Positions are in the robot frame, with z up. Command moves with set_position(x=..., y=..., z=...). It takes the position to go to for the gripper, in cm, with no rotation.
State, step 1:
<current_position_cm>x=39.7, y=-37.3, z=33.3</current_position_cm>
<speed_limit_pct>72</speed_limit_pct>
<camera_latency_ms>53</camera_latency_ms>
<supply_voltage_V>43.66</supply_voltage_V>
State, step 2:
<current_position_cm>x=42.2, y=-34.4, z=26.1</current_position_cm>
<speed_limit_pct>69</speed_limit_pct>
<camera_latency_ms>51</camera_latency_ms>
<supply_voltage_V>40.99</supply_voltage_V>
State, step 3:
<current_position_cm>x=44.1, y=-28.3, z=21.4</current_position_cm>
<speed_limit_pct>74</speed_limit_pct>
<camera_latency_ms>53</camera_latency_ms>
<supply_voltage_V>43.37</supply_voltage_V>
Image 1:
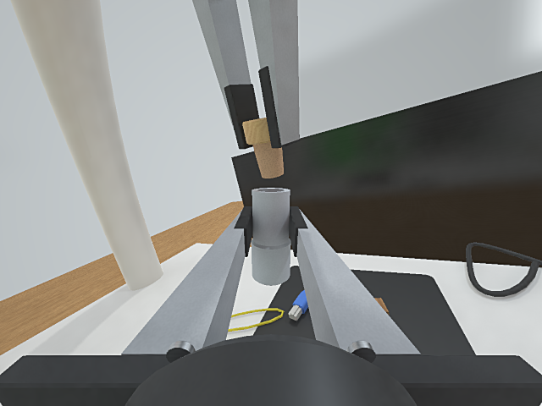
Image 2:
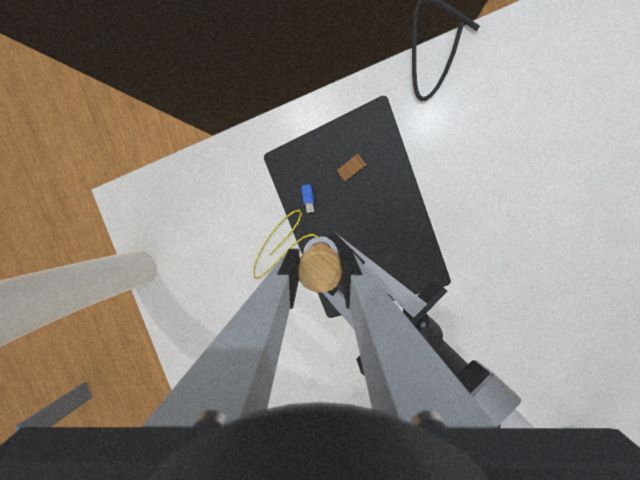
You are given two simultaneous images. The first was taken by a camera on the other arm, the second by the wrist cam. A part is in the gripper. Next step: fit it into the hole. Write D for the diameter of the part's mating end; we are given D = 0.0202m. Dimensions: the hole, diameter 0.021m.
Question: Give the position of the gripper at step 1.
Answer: x=39.7, y=-37.3, z=33.3
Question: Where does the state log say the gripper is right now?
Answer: x=44.1, y=-28.3, z=21.4
